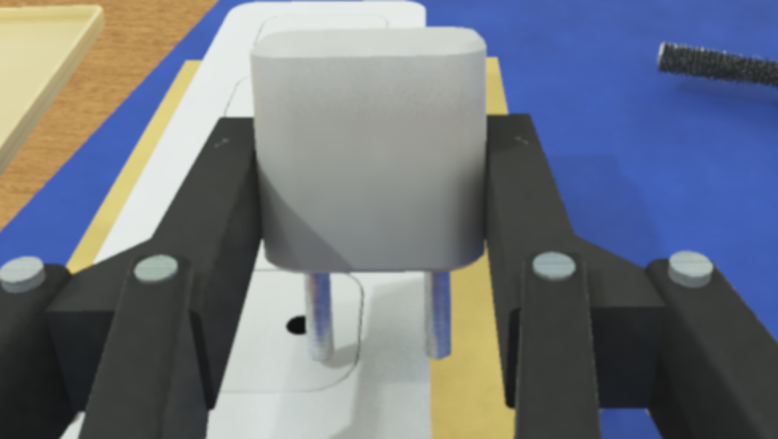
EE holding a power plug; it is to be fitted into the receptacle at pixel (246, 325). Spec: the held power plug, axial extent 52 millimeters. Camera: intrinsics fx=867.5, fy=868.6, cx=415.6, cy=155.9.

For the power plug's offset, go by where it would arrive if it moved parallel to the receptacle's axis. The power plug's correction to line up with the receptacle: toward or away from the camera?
Away
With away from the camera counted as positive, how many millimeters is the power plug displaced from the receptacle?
-13.3 mm
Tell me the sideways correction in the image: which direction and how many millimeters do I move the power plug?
Left, 21.6 mm
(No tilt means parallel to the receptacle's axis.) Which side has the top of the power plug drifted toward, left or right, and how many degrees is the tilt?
Right, 2°
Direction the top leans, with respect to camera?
Away from the camera.
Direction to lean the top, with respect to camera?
Toward the camera.
